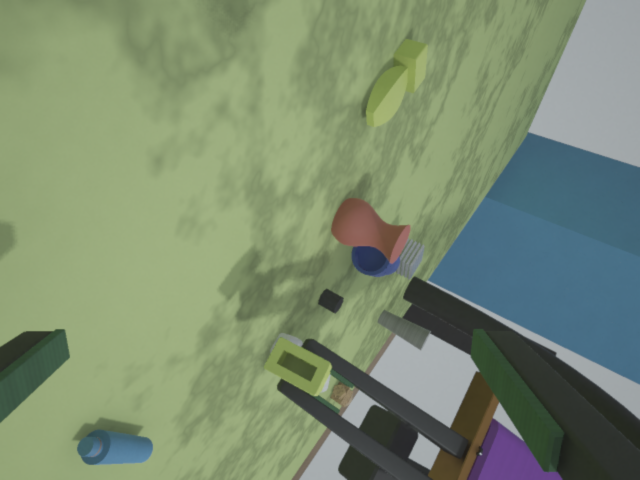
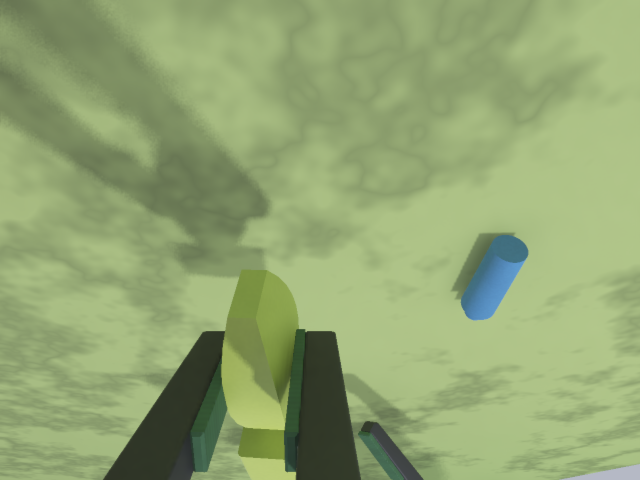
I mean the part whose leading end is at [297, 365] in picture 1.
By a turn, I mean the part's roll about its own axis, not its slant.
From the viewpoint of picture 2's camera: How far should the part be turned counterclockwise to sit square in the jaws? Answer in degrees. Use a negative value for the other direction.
5
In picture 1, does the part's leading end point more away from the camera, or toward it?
toward
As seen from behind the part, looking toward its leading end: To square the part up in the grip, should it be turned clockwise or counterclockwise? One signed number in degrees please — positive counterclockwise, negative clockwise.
5
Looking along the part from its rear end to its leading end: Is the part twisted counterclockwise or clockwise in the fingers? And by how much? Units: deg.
clockwise, 5 deg
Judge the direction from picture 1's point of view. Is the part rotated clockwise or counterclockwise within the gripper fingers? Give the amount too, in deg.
counterclockwise, 5 deg
